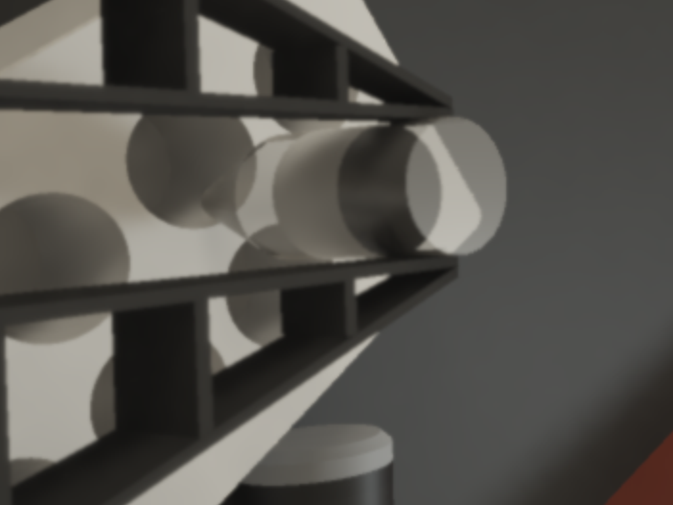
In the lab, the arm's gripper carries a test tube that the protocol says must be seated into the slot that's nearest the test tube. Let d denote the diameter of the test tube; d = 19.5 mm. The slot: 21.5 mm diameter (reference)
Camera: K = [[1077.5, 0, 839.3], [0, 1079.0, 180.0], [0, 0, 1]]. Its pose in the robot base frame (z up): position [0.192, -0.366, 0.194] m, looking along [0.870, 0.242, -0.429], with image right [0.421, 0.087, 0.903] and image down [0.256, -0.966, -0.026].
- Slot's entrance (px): (195, 161)
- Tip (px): (215, 201)
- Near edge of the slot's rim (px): (125, 163)
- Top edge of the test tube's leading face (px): (214, 186)
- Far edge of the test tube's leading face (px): (229, 201)
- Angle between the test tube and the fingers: 91 degrees
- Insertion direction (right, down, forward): [-0.90, 0.03, 0.43]
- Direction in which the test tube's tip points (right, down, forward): [-0.91, 0.05, 0.40]
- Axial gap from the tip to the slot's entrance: 0.0013 m
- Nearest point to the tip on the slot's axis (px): (200, 161)

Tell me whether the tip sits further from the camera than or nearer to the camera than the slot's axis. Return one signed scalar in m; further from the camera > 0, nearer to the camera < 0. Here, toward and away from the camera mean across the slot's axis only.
0.0022

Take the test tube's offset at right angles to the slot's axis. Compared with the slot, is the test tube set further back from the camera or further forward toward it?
Further back

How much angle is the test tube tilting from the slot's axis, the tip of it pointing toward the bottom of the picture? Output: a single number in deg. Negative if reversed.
1

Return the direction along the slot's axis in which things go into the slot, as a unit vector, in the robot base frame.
[0.00, 0.00, -1.00]

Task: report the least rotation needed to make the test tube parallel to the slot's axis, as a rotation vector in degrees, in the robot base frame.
[2, -1, 0]

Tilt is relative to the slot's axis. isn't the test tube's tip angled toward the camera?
yes

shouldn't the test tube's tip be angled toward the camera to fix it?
no
